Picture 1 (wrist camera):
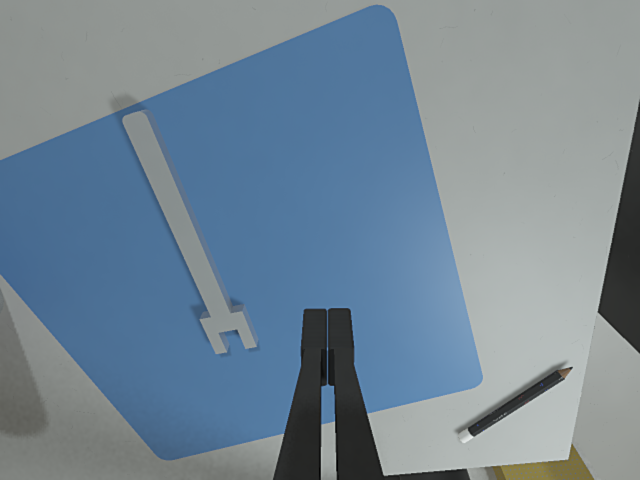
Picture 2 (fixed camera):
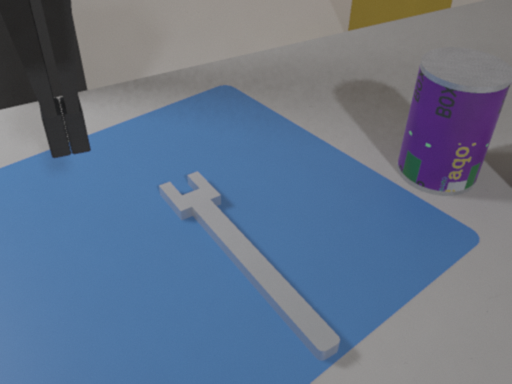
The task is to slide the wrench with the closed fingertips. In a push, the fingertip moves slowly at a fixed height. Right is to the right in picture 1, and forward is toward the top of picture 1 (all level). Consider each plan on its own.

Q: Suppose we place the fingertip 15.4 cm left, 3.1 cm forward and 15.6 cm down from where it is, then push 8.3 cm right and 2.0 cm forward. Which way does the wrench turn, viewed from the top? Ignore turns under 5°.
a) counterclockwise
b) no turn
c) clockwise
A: c

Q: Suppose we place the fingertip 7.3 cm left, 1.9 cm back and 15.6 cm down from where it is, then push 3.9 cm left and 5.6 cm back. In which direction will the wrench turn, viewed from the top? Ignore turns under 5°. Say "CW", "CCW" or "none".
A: none

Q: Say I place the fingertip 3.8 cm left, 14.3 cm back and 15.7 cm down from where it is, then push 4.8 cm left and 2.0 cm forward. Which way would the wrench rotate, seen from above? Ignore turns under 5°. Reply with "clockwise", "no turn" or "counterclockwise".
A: clockwise

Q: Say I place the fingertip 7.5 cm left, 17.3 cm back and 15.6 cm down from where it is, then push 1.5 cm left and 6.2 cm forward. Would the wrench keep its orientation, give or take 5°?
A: Yes

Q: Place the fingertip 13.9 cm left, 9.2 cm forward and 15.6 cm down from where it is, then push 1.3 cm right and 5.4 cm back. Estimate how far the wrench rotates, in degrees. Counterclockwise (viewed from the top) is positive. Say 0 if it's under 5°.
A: 0

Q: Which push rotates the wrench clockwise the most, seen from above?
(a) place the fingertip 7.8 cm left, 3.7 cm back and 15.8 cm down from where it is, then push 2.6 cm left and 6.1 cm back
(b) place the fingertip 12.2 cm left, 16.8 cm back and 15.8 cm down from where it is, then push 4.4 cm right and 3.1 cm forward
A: (a)

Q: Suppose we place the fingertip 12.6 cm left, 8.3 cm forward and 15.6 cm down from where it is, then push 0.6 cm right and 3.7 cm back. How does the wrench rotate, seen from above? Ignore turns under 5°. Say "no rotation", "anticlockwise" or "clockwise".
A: no rotation

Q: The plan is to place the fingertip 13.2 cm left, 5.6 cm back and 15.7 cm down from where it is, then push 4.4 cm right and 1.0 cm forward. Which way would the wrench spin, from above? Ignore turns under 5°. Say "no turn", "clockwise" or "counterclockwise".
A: clockwise
